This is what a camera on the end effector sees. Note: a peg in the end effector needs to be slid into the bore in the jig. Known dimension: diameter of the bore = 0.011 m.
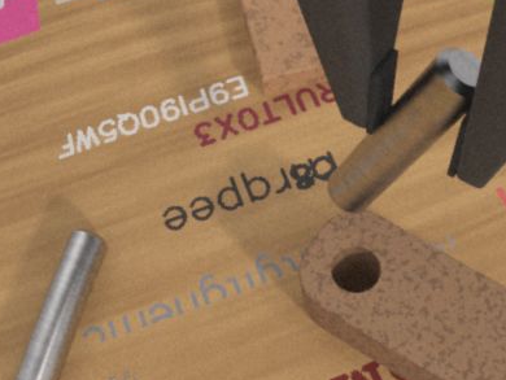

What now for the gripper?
Tilt the peg's top 24° left, pivoting on its tip. Move the peg 0.24 cm right and 1.43 cm to the near side. Then guide it straight in.

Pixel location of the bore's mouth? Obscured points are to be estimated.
[355, 269]

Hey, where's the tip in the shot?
[346, 193]

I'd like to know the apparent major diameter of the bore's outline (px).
50 px

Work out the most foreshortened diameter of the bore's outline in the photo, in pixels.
46 px

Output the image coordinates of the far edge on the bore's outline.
[356, 246]

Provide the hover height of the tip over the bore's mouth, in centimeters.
0.86 cm

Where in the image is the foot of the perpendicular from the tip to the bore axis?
[356, 254]

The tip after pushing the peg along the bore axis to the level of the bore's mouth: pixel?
[346, 211]

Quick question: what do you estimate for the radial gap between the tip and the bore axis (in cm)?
1.45 cm
